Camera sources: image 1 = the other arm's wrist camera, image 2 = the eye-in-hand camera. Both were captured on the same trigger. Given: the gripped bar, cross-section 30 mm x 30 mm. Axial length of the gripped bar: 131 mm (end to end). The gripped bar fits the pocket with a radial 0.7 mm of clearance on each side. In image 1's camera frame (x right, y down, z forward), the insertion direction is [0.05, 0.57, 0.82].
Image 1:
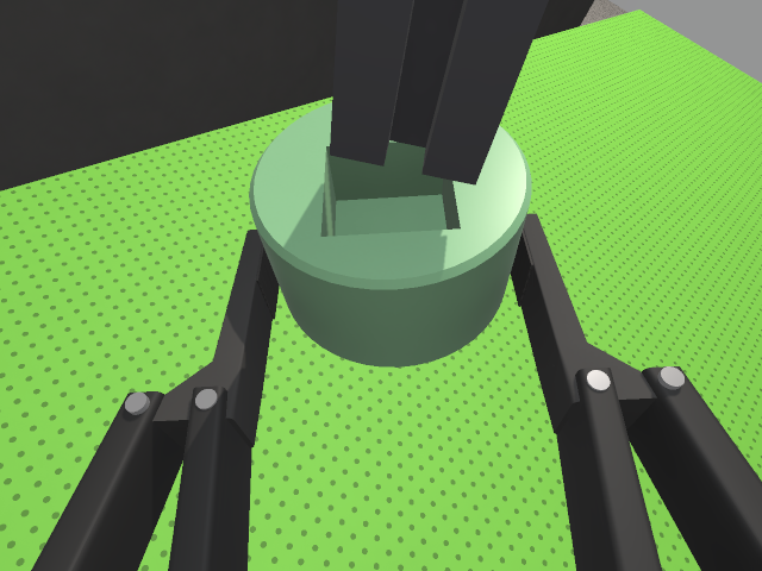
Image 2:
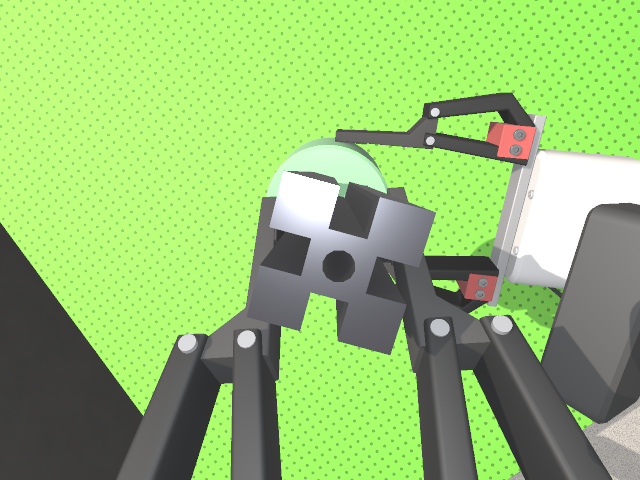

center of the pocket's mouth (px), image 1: (387, 184)
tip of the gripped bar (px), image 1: (411, 125)
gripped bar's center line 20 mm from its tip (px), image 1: (430, 34)
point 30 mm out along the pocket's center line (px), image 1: (381, 67)
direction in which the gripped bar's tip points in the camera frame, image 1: [-0.13, 0.57, 0.81]
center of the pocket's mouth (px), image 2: (336, 210)
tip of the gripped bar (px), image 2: (334, 207)
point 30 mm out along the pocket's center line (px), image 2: (335, 227)
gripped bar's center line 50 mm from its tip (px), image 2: (334, 218)
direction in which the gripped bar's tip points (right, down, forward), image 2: [0.03, -0.17, 0.99]
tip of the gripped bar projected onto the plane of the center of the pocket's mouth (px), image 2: (334, 200)
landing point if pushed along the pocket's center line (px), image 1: (411, 177)

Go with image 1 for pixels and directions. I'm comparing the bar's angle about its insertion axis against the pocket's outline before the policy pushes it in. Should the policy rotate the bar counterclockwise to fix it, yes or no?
Yes.

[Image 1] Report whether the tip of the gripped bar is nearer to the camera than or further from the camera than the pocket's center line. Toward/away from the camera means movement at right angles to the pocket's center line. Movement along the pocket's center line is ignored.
further

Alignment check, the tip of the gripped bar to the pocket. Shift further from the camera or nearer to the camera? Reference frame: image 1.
nearer

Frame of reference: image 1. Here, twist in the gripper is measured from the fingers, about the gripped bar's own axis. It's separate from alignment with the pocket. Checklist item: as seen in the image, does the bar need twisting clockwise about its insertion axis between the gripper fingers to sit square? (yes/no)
No

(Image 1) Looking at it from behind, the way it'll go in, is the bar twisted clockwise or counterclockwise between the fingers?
clockwise

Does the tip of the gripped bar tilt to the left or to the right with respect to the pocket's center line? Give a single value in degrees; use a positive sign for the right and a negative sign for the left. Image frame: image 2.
-1

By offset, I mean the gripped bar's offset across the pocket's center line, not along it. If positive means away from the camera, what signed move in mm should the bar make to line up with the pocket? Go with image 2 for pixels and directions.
+6 mm
